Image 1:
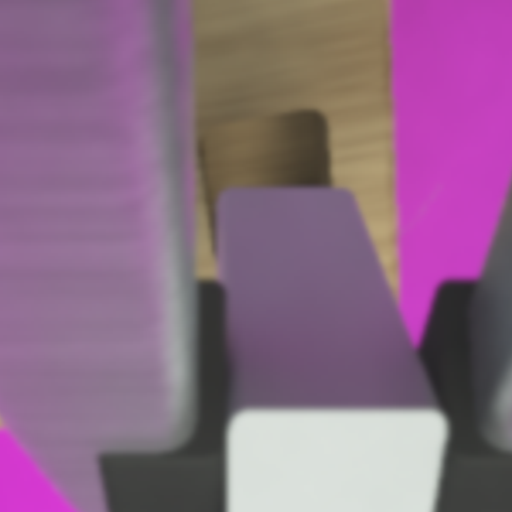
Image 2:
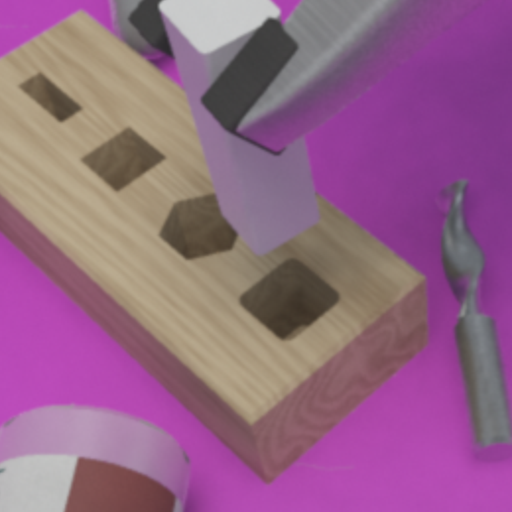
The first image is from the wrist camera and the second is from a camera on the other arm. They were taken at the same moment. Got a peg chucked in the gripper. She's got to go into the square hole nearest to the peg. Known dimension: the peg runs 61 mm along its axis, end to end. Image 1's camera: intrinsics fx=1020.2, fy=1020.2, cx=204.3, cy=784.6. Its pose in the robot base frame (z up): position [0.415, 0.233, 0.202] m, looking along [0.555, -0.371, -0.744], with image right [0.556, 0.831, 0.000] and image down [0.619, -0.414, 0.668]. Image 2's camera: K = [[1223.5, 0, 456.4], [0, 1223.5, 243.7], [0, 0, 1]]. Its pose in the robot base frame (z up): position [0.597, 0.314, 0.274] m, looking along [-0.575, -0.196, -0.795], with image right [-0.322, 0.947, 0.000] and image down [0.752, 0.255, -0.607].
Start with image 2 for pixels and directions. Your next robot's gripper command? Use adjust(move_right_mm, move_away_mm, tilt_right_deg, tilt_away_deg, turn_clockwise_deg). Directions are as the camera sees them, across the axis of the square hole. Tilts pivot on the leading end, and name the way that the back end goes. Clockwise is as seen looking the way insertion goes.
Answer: adjust(0.6, 0.7, 2, 1, -9)

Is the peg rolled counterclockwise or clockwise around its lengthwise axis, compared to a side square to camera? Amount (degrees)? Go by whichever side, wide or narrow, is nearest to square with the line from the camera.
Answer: 21 degrees counterclockwise
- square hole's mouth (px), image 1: (268, 191)
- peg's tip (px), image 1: (283, 263)
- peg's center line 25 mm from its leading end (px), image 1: (298, 340)
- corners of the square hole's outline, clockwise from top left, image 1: (194, 129), (327, 104), (337, 249), (215, 270)
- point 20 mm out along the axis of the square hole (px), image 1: (275, 227)
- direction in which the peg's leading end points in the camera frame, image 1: [-0.01, -0.70, 0.72]
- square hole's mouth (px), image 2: (289, 298)
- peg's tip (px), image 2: (270, 214)
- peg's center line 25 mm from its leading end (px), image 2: (251, 140)
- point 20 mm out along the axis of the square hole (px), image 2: (279, 248)
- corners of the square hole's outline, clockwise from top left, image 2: (234, 300), (292, 254), (344, 297), (286, 345)
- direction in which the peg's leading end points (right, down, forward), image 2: [0.03, 0.58, 0.81]
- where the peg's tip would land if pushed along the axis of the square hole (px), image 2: (287, 301)
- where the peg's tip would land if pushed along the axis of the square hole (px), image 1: (270, 198)
